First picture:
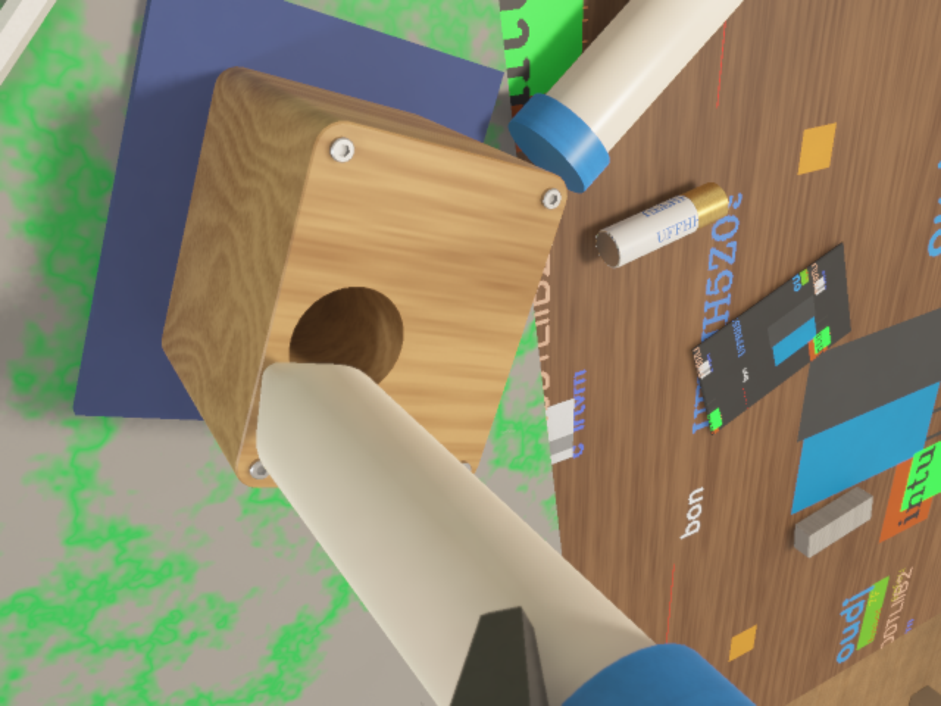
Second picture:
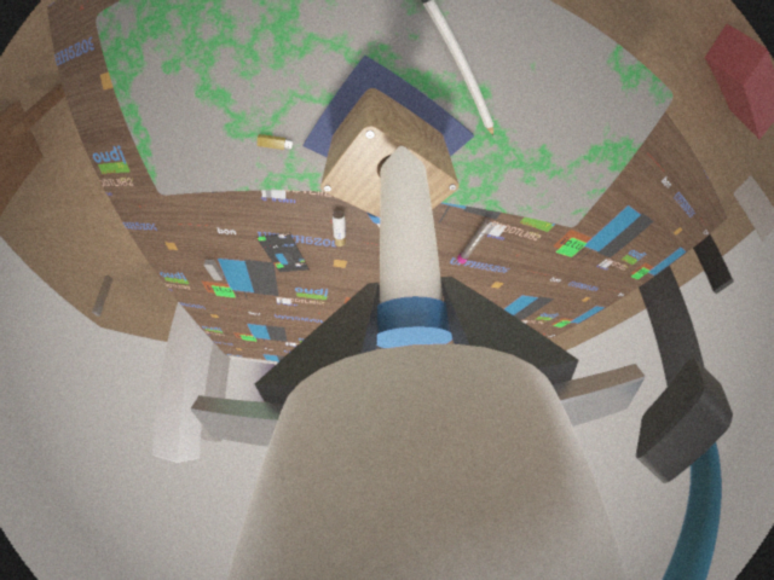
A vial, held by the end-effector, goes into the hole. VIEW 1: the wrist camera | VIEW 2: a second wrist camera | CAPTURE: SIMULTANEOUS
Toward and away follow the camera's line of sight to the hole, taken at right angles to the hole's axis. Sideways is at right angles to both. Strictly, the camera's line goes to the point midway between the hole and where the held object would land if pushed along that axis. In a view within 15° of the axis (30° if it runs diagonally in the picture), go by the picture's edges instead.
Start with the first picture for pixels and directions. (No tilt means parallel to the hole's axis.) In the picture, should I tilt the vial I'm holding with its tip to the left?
No
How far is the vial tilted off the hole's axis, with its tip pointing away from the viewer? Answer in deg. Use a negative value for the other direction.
-1
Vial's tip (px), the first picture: x=277, y=376
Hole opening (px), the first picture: x=348, y=344
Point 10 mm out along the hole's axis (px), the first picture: x=366, y=363
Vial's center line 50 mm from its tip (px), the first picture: x=385, y=498
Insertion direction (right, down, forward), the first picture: [-0.50, -0.40, 0.77]
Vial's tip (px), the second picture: x=401, y=150
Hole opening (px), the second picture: x=396, y=169
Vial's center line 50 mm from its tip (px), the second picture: x=405, y=205
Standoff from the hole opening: 2 mm
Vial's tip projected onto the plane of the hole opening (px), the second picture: x=401, y=149
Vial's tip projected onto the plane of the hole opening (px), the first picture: x=274, y=373
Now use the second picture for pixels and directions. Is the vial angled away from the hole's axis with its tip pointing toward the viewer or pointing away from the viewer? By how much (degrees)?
Toward, 2°
